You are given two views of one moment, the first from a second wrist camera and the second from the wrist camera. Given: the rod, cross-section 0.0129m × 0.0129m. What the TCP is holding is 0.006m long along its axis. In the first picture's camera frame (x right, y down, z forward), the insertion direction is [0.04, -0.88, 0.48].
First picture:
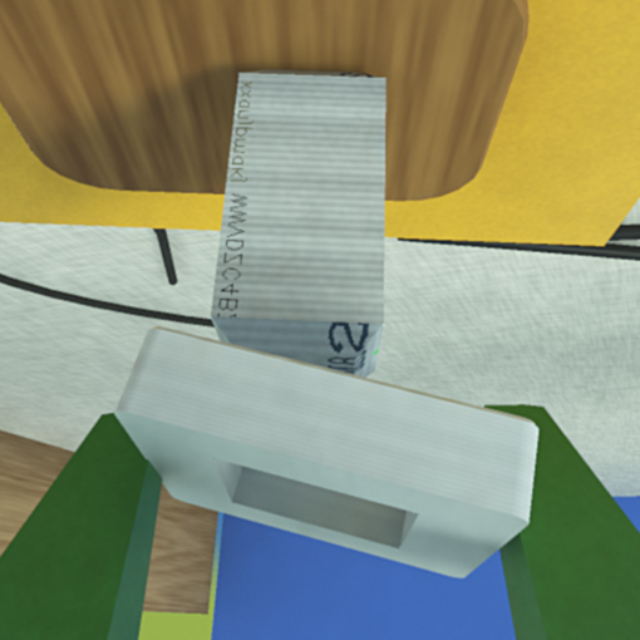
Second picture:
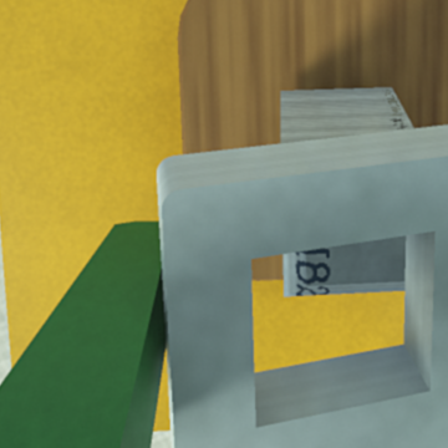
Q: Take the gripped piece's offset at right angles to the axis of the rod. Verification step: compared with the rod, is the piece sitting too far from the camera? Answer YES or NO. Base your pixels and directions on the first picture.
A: NO

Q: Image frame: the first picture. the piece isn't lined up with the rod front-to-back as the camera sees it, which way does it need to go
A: back, away from the camera

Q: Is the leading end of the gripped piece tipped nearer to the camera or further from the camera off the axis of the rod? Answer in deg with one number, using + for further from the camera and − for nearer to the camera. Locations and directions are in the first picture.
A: 4

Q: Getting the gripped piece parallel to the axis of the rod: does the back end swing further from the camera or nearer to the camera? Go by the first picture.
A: Further

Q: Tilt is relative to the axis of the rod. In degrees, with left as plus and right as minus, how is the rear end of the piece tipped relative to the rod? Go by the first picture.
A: +12°

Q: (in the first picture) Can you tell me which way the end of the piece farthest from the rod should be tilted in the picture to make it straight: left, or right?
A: Right

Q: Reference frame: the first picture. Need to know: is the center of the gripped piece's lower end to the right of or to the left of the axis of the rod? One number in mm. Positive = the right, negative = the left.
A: 3.0

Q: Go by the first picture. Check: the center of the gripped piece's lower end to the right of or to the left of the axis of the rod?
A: Right
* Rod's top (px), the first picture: (298, 370)
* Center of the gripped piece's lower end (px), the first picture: (333, 428)
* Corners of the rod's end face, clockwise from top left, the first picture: (237, 351), (355, 356), (351, 387), (247, 382)
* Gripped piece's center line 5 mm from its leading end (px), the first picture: (317, 496)
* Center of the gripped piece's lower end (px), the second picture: (325, 284)
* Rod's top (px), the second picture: (357, 235)
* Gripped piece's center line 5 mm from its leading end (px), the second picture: (343, 322)
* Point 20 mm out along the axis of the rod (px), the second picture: (389, 381)
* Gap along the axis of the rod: 4.8 mm
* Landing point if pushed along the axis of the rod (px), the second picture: (322, 256)
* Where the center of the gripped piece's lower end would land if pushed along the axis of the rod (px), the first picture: (336, 365)

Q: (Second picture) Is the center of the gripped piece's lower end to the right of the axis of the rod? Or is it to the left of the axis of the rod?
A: Left
